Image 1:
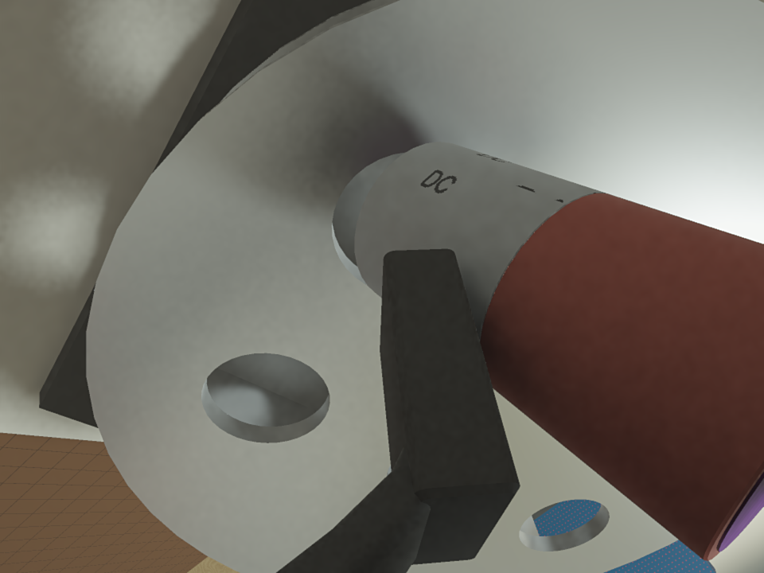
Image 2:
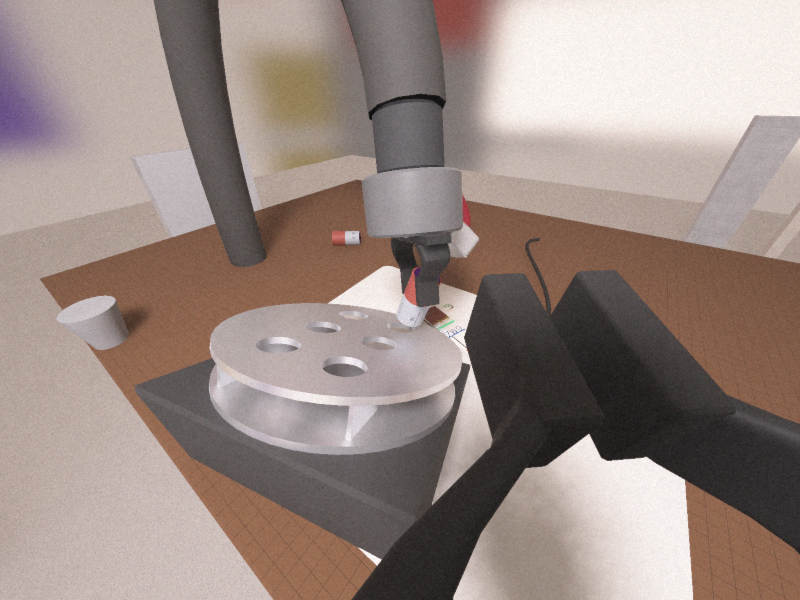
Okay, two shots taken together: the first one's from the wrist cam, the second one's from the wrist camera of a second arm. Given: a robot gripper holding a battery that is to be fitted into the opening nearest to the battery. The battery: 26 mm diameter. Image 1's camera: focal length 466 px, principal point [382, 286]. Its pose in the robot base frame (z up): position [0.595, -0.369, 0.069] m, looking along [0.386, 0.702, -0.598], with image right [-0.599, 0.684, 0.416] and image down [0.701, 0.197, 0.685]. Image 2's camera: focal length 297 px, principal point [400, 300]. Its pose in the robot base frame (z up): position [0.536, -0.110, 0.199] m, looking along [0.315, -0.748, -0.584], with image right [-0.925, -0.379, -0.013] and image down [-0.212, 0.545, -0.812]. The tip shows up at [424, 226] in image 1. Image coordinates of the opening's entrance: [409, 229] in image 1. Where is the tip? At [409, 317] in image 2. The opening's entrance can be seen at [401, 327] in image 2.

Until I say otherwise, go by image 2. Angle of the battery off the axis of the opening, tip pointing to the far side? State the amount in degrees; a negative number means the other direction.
27

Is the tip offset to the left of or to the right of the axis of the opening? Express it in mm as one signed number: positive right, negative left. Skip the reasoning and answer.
5.6

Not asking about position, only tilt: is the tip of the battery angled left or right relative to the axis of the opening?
left

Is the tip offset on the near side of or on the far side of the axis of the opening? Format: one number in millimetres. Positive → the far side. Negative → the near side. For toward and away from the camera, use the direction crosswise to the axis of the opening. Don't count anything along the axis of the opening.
1.4

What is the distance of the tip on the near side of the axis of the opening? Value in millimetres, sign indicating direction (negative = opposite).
-1.4
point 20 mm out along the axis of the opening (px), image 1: [428, 288]
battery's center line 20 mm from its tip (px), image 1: [522, 279]
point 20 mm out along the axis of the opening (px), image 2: [404, 307]
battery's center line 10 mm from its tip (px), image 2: [412, 309]
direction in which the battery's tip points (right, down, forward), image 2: [-0.28, 0.73, 0.62]
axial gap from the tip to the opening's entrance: 10.9 mm
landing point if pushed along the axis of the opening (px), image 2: [407, 327]
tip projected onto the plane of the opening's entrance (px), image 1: [414, 199]
